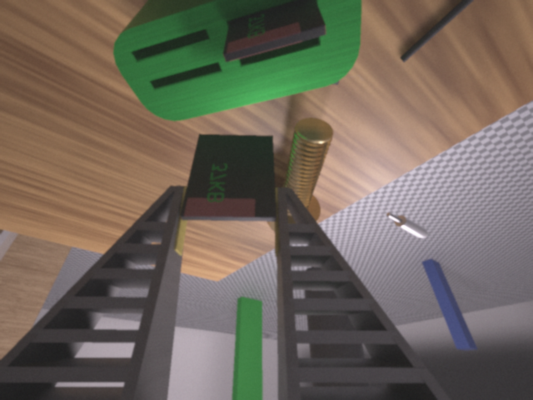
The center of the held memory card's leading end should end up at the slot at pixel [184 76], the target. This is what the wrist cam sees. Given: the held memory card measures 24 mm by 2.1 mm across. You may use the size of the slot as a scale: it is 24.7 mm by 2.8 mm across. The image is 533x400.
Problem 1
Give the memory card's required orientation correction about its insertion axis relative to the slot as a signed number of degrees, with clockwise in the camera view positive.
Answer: -16°
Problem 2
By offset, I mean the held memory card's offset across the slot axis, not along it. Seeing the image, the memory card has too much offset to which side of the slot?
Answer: The right
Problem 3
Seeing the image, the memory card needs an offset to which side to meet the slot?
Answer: The left
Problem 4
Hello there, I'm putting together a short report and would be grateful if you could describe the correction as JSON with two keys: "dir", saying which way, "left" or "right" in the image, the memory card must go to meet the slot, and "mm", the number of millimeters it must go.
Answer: {"dir": "left", "mm": 20.1}
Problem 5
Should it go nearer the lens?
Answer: Yes
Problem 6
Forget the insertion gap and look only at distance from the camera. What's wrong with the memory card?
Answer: Too far from the camera.
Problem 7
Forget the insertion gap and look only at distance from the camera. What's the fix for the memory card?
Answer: Move it toward the camera.
